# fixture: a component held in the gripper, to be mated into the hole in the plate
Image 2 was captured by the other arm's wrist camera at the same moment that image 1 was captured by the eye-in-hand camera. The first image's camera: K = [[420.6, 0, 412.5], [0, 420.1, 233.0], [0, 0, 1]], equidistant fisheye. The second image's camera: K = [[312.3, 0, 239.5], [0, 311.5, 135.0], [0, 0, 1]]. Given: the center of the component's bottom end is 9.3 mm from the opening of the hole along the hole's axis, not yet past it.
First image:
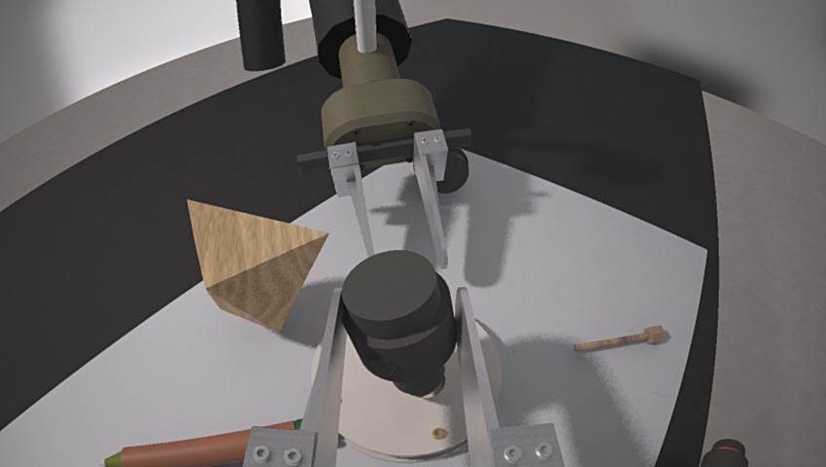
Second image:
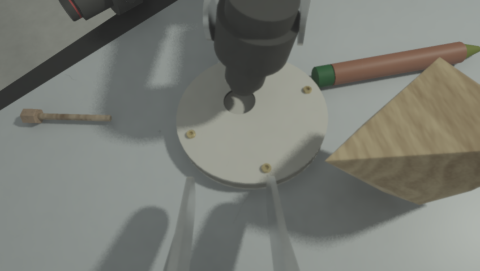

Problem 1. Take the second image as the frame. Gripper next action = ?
Swing the component's back end 11° to the left and 2° further from the camera, pivoting on its tip. Move the component 3 mm to the left and 5 mm nearer to the camera. Then push it straight in.
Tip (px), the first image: (420, 380)
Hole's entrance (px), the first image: (423, 379)
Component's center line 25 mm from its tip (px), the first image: (410, 350)
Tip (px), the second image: (242, 84)
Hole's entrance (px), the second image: (239, 100)
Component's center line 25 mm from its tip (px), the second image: (249, 57)
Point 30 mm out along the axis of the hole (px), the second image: (236, 69)
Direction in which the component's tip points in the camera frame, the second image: [-0.13, 0.46, 0.88]
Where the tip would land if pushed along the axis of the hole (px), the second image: (243, 93)
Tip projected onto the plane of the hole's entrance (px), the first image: (420, 390)

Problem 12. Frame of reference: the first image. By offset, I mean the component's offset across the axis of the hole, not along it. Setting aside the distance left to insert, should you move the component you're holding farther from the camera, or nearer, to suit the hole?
Farther

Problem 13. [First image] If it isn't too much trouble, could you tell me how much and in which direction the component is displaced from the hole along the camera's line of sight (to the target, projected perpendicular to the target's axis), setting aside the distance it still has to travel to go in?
6 mm toward the camera
